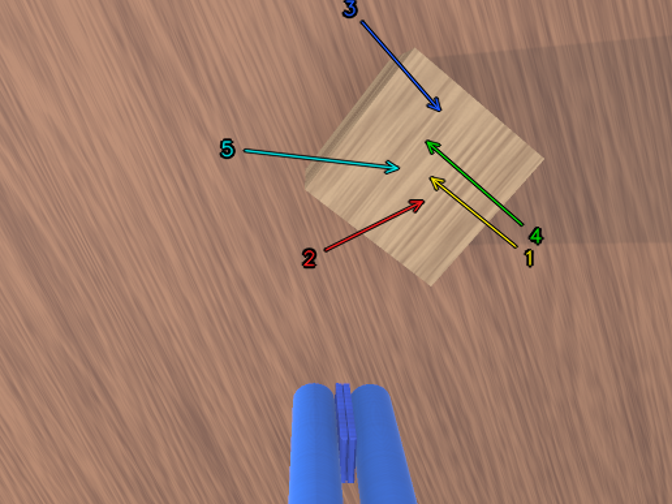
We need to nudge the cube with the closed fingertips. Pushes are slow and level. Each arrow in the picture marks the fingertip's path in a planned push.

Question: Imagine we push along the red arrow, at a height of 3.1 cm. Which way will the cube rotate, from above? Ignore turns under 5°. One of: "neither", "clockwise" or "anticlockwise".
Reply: anticlockwise
